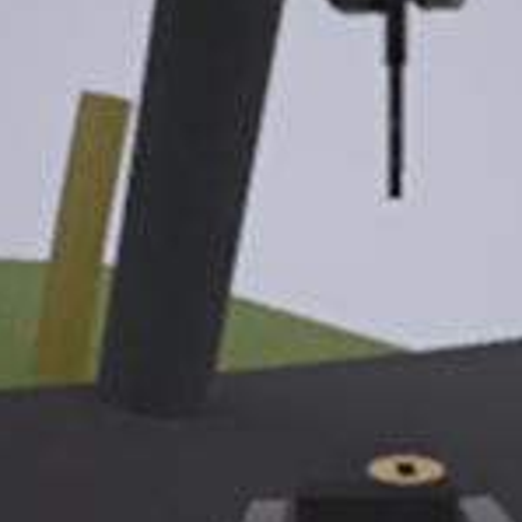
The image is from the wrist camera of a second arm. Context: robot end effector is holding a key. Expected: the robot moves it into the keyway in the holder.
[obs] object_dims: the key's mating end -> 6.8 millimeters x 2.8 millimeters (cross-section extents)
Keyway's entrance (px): [406, 469]
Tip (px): [394, 199]
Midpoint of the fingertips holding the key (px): [396, 8]
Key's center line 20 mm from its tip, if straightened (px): [394, 77]
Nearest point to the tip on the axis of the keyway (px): [409, 199]
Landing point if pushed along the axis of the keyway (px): [391, 468]
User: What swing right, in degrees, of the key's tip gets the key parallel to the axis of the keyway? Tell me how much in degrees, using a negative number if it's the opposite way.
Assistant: +0.6
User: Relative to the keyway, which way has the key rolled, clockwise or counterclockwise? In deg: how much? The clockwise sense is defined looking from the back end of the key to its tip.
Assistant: Hard to tell from this view: somewhere between 36.0° clockwise and 4.0° counterclockwise. I'd look again from closer, or from another side.
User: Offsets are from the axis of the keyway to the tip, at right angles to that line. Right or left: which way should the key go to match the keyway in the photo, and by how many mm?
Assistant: Right, 2.5 mm
